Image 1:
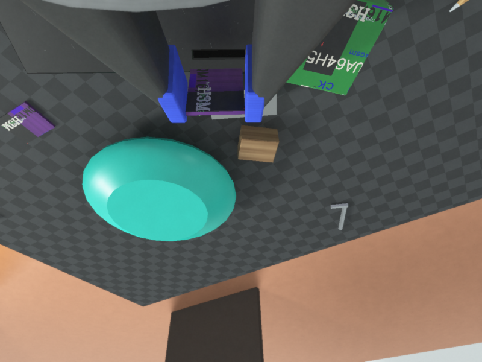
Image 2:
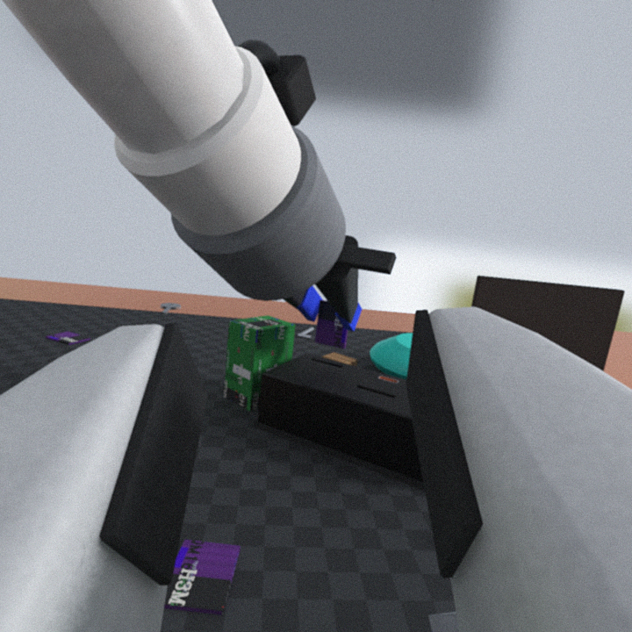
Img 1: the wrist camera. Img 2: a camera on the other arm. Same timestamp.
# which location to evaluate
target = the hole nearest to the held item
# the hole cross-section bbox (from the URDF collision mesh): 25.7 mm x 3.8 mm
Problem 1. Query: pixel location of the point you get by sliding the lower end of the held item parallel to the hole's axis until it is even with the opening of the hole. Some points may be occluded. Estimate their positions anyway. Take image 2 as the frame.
[327, 362]
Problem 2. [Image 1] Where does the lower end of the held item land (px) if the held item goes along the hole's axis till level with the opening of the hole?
[217, 57]
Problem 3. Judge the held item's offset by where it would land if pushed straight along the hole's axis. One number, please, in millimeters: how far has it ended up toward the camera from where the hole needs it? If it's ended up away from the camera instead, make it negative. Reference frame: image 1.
-1.7 mm
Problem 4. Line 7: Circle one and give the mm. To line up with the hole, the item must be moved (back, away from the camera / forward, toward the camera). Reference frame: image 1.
Forward, toward the camera, 1.7 mm
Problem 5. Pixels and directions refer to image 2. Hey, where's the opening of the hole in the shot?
[325, 362]
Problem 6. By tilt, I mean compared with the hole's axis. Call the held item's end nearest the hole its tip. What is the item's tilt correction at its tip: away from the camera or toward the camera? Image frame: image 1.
The tip needs 2.6° away from the camera.
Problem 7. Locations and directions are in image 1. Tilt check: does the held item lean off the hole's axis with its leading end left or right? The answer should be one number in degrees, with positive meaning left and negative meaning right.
+1.3
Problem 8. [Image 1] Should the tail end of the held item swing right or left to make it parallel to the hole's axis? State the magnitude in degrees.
1.3 degrees left
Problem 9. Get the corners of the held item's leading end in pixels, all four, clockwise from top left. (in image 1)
[190, 69], [242, 68], [242, 72], [191, 73]
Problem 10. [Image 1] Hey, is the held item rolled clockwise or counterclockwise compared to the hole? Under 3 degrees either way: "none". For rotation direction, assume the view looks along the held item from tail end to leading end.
none
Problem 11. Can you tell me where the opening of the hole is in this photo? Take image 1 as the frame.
[219, 54]
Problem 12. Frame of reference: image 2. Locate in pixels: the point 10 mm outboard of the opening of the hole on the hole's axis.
[327, 349]
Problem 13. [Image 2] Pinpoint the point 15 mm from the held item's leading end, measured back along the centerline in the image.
[332, 325]
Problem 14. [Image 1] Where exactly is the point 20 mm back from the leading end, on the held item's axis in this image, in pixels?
[216, 95]
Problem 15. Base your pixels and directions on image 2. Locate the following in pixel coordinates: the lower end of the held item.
[329, 345]
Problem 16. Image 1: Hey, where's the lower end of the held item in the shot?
[216, 70]
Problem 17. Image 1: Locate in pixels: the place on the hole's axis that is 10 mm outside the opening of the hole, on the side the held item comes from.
[218, 64]
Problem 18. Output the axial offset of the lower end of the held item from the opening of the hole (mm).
12.9
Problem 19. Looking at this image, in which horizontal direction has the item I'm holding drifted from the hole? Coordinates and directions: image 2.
To the right.
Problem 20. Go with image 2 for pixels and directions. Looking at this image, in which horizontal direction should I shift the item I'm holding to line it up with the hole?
To the left.
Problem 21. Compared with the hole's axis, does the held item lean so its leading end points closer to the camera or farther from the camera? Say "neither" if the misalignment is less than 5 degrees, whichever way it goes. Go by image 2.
neither
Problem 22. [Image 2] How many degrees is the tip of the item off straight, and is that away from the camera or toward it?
2.9°, toward the camera
